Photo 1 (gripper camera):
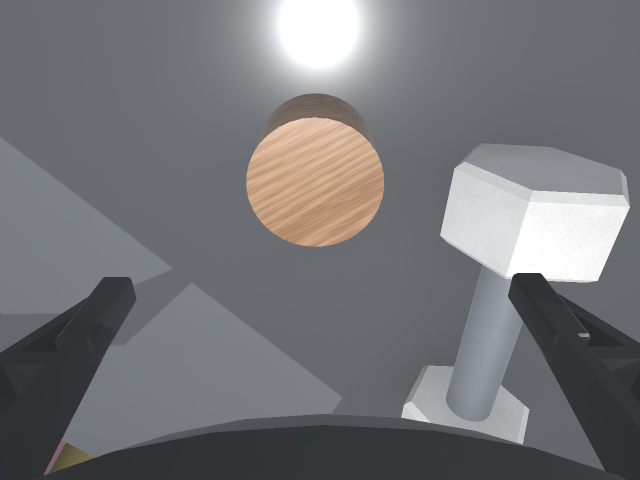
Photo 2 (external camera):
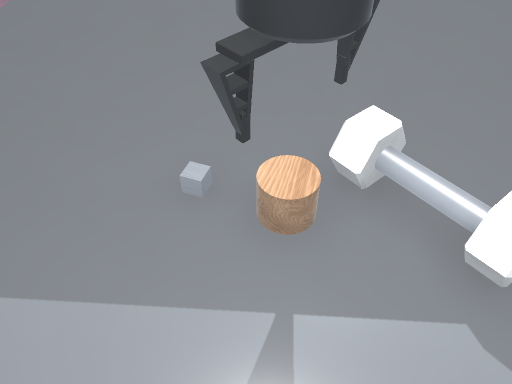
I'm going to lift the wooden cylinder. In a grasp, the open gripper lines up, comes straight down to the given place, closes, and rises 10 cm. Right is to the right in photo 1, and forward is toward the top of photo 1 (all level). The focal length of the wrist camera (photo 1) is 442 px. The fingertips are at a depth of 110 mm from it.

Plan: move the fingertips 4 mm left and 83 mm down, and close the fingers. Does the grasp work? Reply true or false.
true

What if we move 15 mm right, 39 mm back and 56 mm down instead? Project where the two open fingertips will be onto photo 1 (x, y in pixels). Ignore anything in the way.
[243, 287] and [473, 284]

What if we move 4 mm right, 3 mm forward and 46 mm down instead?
[193, 200] and [471, 197]
